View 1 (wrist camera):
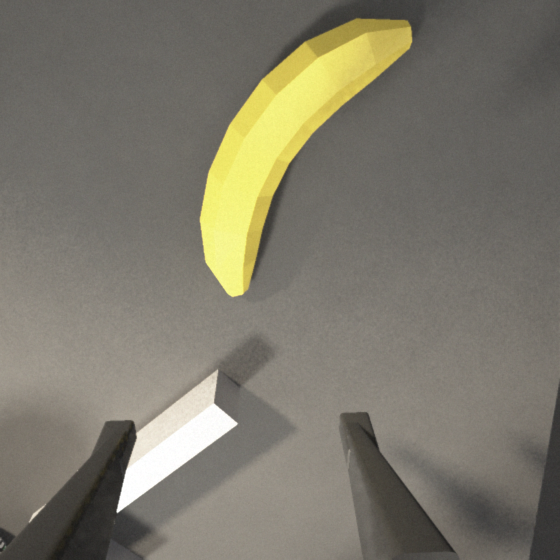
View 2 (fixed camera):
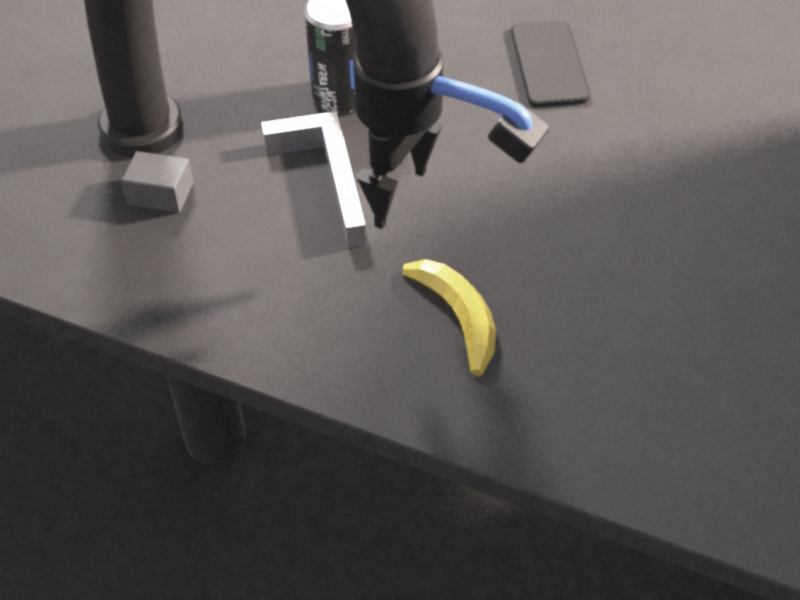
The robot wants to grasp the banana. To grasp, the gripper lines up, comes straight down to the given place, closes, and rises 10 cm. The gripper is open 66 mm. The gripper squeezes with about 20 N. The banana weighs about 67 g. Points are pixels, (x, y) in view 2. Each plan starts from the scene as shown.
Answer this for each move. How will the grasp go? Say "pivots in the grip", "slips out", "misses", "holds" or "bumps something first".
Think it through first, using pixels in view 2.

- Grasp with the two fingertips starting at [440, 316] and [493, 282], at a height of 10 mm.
Way in: clear.
The fingers overlap it by 16 mm from their tips.
Width at the pads: 30 mm
Once gripped, the pads press on it head-on.
Weight: about 67 g
Center of mass: [460, 305], 4 mm horizontally from the middle of where it's gripped
The pads can hold that.
Answer: holds

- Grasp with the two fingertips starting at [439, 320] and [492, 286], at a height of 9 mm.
Way in: clear.
The fingers overlap it by 17 mm from their tips.
Width at the pads: 31 mm
Once gripped, the pads press on it about 10° from head-on.
Weight: about 67 g
Center of mass: [460, 305], 5 mm horizontally from the middle of where it's gripped
The pads can hold that.
Answer: holds
